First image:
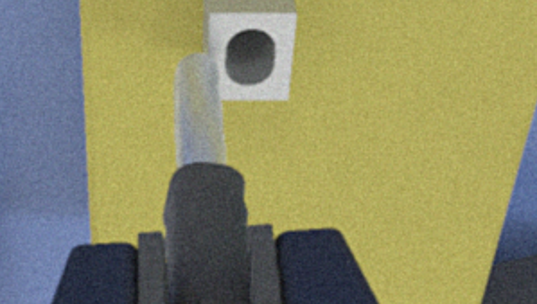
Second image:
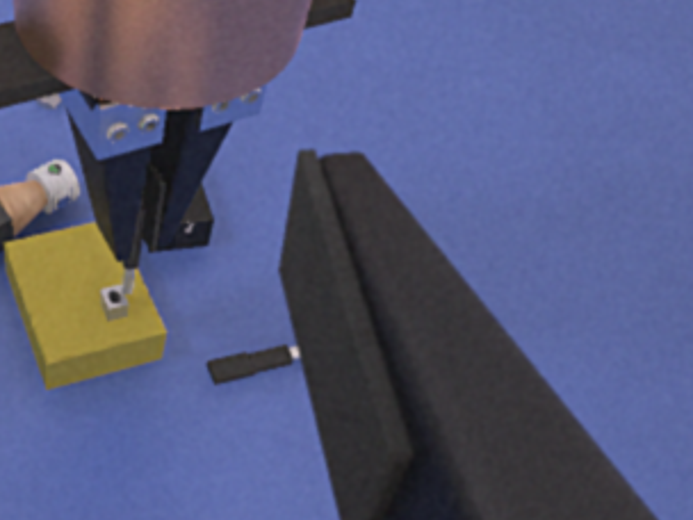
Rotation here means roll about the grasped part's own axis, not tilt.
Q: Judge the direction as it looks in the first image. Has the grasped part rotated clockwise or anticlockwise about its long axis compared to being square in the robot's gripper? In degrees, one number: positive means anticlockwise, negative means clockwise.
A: -13

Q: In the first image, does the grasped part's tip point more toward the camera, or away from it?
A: away
